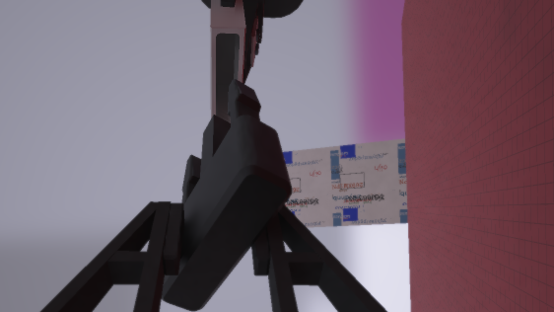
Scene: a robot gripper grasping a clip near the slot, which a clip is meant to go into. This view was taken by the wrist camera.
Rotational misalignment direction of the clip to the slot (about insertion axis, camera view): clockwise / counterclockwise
clockwise
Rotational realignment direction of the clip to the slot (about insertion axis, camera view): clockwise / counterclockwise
counterclockwise
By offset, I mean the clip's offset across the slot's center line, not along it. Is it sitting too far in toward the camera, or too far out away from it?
Too far in toward the camera
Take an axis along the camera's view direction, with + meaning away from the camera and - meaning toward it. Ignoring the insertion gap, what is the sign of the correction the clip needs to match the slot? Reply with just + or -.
+
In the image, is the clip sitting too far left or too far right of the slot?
Left
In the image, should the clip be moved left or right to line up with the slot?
Right
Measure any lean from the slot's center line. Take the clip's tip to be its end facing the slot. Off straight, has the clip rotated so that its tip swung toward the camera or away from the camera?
Away from the camera
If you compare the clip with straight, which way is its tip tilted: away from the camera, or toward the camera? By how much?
Away from the camera, 8 degrees
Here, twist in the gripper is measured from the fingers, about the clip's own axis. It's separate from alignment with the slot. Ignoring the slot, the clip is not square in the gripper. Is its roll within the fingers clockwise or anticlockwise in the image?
Clockwise
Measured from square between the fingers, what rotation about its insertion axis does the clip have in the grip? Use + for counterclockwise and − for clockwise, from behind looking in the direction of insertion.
-28°
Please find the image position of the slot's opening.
(226, 83)
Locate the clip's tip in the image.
(218, 128)
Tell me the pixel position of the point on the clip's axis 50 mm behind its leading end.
(218, 251)
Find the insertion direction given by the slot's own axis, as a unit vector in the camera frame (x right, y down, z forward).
[-0.02, -0.73, 0.68]
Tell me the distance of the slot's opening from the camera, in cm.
13.6 cm
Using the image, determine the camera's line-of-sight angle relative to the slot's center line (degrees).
26 deg
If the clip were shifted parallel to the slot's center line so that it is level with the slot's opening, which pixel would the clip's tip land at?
(218, 79)
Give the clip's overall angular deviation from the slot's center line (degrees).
8 deg
